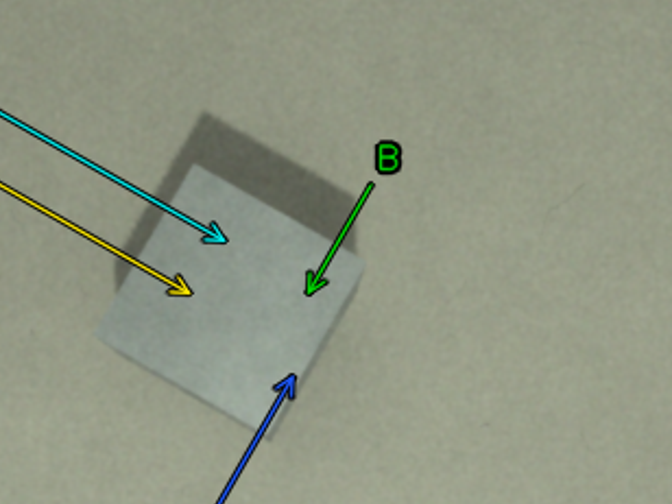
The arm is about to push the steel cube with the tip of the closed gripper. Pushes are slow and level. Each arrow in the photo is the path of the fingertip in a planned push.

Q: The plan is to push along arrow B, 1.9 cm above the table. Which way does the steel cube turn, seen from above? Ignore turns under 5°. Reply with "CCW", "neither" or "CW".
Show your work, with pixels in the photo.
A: The push goes from [371, 184] to [308, 292].
In the photo, it goes mostly down.
The center of mass is at [234, 312].
The push's line passes right of the center of mass.
Pushing down, right of the center of mass, turns it clockwise.
Answer: CW
